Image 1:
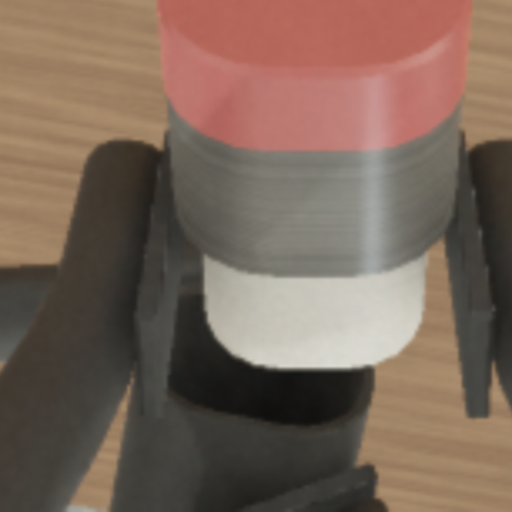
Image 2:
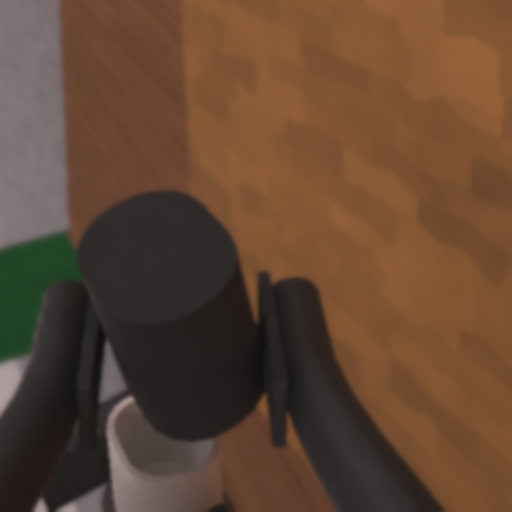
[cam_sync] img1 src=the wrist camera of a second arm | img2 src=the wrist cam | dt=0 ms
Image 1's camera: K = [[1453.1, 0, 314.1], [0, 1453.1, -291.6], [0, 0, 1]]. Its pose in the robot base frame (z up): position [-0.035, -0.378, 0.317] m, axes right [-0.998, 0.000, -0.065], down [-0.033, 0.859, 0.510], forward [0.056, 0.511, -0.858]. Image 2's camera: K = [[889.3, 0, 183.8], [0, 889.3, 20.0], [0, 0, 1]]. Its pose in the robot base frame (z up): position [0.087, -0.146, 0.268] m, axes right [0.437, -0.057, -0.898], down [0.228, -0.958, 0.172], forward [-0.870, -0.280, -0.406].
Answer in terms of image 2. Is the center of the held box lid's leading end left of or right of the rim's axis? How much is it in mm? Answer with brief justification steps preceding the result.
Leading end at (192, 368), rim at (162, 432)
Gap along the axis ≈ 15.5 mm
Pushed straight on, it lands at (197, 449)
Its miss has a component of 34.4 px right
Scale that way ≈ 6.05 px/mm
Offset = 34.4 / 6.05 = 5.7 mm
Answer: right, 5.7 mm

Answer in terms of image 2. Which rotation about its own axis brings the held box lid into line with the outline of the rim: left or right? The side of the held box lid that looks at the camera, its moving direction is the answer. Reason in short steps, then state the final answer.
Across its leading end, its midline runs from (136, 404) to (246, 333)
Matched to the rim, that would run from (133, 399) to (249, 337)
So it's rolled about 5° right
Answer: left

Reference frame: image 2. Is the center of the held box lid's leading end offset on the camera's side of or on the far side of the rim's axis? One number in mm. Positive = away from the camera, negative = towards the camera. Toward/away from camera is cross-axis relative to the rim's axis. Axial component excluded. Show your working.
Image 2: leading end at (192, 368), rim at (162, 432)
Image 1: leading end at (258, 355), rim at (314, 292)
Let g be the gap along the axis, d the offset away from image 2's camera, and s the offset to the right in image 2
s ≈ 5.7 mm
In image 2 it looks 8.7 mm out along the axis: 0.76 g + 0.66 d - 0.01 s = 8.7
In image 1 it looks -6.1 mm across the axis (right is positive): 0.95 d - 0.33 s = -6.1
Solving: g = 15.4 mm, d = -4.4 mm
Answer: -4.4

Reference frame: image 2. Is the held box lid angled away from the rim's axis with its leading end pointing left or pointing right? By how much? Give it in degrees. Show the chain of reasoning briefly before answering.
Leading end at (192, 368)
20 mm back along its center line: (164, 282)
If it were straight, that would be at (185, 256)
The difference has a component of 23.2 px left
At about 6.7 px/mm, that's 23.2 / 6.7 = 3.5 mm
Its rear end leans asin(3.5 / 20) = 10° that way, so its leading end points right
Answer: right, 10°

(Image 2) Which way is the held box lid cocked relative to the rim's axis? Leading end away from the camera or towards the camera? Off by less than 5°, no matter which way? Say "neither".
away

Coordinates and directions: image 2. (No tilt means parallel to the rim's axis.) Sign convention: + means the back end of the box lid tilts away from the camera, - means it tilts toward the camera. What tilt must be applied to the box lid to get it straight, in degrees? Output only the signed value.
+15

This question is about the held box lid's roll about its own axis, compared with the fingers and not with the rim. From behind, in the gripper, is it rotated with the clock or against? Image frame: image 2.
against

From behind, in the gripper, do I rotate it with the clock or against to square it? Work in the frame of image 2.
with

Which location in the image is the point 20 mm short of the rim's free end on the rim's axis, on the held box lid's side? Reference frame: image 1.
(314, 414)

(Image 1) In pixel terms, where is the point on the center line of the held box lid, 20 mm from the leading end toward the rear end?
(227, 502)

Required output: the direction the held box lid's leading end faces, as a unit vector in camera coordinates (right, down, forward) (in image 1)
[0.18, -0.94, -0.28]

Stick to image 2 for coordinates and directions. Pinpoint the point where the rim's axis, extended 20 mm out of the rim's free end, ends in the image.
(154, 329)

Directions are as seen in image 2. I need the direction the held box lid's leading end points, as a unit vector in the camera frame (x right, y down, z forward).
[0.21, 0.83, 0.51]

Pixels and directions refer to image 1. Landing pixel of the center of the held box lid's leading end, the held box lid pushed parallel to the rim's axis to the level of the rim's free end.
(255, 259)

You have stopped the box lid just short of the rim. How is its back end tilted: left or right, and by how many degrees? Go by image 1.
Left, 11°

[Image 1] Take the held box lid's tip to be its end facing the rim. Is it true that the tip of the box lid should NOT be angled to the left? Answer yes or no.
no

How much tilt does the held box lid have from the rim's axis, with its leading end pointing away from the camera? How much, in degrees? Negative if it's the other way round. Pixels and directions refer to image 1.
+14
